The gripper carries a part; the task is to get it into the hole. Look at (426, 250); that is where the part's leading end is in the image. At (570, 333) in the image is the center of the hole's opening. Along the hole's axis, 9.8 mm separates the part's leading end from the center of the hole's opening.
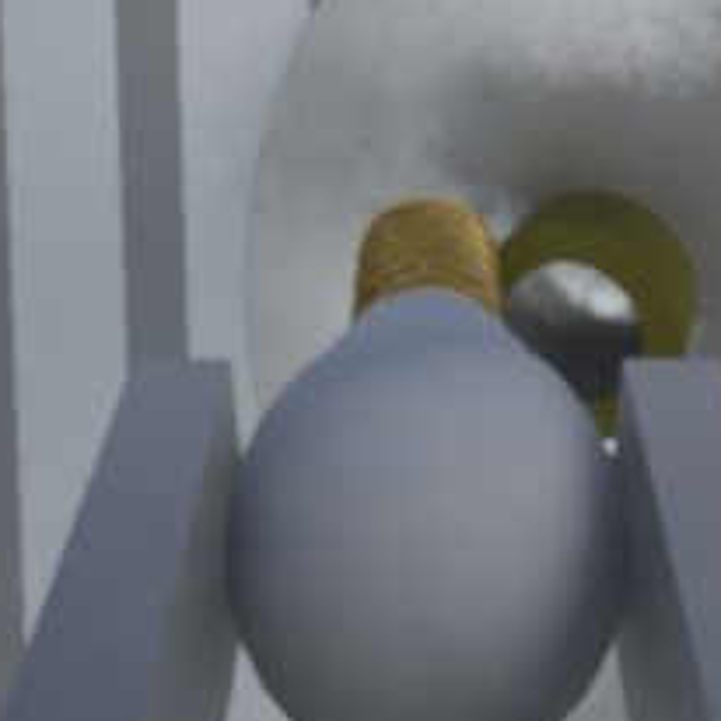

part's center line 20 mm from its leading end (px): (426, 408)
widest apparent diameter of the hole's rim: 149 px
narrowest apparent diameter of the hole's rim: 129 px
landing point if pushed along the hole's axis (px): (458, 224)
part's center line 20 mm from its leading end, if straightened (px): (340, 322)
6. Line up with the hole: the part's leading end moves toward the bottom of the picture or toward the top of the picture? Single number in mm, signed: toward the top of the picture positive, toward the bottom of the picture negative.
-10
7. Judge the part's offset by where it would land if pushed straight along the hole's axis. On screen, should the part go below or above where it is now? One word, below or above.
below
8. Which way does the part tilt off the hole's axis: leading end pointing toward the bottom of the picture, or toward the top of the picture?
up
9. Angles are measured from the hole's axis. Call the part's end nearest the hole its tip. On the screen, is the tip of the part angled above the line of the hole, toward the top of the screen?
Yes
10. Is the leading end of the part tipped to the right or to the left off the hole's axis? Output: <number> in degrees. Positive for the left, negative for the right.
+19
